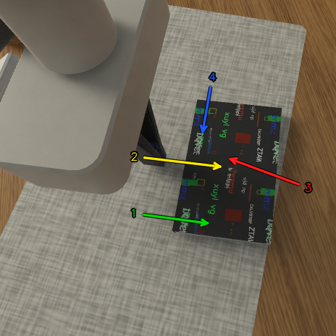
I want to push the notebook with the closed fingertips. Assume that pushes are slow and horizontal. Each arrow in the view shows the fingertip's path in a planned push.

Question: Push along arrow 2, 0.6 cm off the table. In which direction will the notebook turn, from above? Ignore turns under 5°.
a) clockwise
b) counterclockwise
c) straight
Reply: c
